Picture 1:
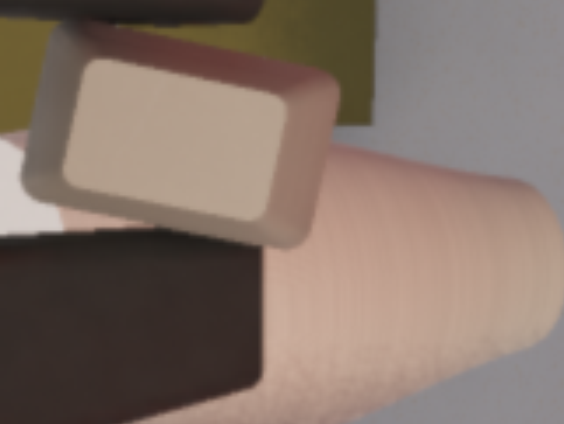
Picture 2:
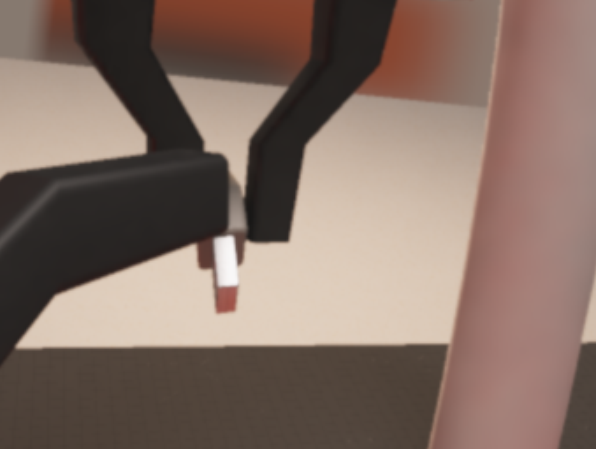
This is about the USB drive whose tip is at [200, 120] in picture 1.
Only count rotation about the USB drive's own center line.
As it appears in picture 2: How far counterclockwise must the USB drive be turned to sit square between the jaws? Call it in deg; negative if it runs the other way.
-12
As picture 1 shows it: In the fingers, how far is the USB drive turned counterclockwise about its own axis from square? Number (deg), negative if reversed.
-12
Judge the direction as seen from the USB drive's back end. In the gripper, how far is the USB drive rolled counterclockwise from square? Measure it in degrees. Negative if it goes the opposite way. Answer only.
-12
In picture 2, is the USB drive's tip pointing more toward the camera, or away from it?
toward
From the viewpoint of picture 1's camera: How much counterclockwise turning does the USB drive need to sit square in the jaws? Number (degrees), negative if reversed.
12
